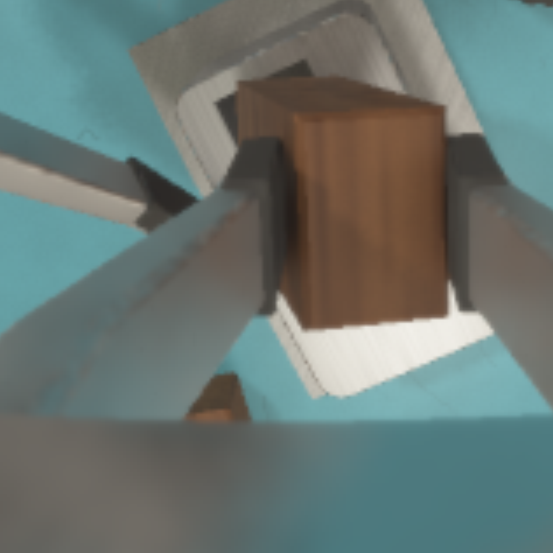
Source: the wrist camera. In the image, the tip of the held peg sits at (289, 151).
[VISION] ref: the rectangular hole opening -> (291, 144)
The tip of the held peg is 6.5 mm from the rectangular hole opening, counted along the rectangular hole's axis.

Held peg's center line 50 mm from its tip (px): (334, 187)
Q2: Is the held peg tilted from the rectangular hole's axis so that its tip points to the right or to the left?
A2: Left
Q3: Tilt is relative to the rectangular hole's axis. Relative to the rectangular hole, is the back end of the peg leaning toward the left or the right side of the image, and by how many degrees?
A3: Toward the right side, 13 degrees
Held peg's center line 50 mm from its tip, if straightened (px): (271, 218)
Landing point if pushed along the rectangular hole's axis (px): (291, 144)
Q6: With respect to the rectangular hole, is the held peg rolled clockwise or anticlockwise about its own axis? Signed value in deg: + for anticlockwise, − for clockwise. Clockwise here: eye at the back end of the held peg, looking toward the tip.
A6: -24
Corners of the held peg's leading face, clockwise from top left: (240, 85), (332, 80), (336, 214), (246, 221)
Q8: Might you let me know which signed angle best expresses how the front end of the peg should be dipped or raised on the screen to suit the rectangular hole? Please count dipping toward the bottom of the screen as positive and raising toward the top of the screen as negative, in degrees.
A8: -6°
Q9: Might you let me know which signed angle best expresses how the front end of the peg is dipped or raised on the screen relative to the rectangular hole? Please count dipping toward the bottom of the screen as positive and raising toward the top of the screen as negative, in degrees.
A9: +6°
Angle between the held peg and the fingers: 14°
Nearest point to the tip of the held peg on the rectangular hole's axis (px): (289, 151)
